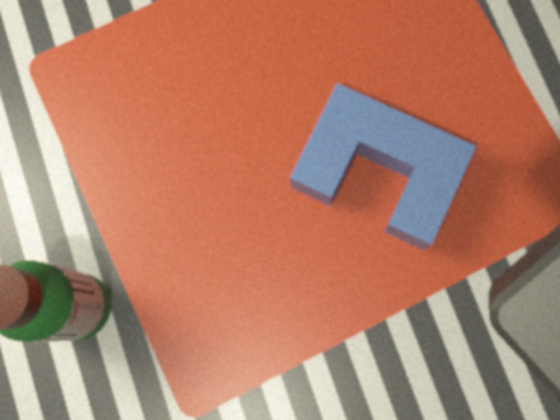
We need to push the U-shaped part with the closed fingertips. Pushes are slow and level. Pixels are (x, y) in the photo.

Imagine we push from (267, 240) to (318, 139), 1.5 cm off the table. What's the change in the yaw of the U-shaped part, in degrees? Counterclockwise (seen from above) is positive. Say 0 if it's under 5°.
-28
